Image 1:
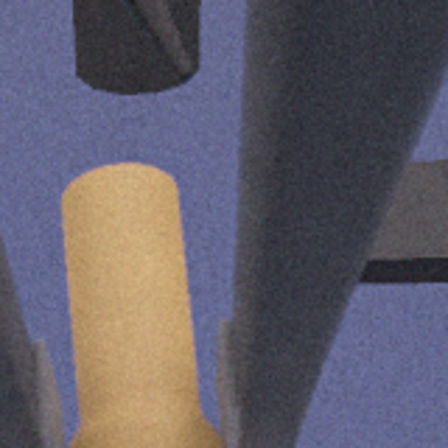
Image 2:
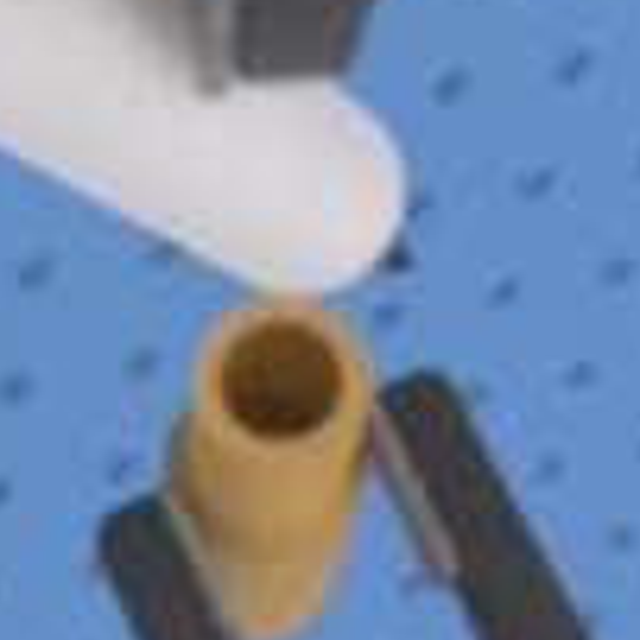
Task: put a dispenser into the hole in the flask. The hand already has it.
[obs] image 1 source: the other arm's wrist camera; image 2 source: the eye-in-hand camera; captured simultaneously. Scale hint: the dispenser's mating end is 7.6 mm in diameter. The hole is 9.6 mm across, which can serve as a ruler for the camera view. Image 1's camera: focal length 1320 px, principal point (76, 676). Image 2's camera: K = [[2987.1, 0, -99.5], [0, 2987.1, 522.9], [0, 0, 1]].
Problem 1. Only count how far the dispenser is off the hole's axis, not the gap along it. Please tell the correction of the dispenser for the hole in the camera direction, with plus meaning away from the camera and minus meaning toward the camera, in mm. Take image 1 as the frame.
-1.3 mm

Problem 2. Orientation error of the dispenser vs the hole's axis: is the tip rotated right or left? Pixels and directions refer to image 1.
Right

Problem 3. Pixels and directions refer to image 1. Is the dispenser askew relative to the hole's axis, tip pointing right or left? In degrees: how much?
Right, 19°

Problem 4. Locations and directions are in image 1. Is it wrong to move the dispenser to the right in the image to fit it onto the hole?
Yes

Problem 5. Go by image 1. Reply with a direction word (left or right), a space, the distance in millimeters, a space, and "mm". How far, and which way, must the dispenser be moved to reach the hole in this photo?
left 9.4 mm
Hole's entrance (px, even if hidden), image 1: (119, 198)
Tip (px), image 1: (187, 77)
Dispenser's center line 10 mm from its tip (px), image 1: (153, 15)
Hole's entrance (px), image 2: (280, 380)
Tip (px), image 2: (404, 263)
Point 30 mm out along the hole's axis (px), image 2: (300, 278)
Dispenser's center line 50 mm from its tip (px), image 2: (199, 123)
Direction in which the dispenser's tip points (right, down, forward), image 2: [0.39, 0.08, 0.92]
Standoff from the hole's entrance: 0.0157 m
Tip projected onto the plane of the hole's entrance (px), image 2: (386, 317)
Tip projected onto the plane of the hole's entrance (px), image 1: (200, 193)
